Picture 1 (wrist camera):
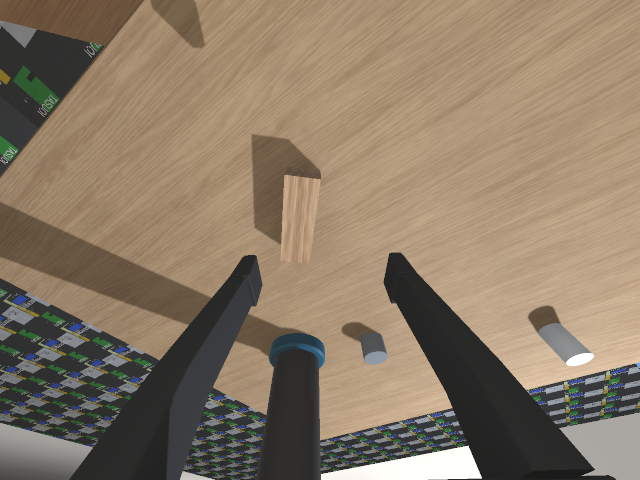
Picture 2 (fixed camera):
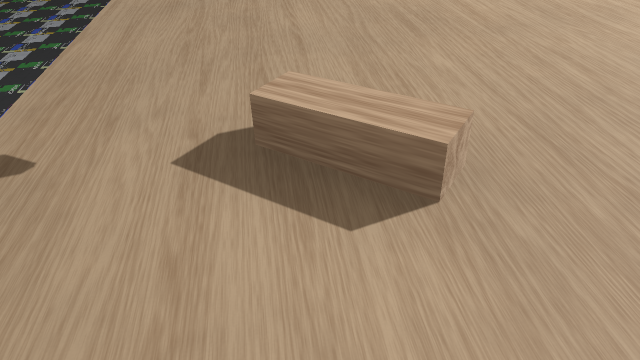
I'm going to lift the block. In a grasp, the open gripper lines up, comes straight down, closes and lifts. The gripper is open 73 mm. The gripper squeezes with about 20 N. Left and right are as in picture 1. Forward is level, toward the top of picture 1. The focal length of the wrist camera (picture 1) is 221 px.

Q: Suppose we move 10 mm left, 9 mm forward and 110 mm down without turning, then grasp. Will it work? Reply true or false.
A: true

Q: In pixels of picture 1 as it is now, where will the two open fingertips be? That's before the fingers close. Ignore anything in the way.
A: [271, 189] and [346, 188]

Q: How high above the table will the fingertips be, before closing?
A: 3 mm

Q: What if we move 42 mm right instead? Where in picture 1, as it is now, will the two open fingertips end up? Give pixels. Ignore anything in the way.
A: [332, 269] and [456, 267]

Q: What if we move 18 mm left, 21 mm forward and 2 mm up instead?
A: [218, 242] and [359, 240]

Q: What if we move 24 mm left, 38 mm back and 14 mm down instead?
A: [239, 298] and [339, 296]

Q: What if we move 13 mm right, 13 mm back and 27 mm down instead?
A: [289, 259] and [391, 257]
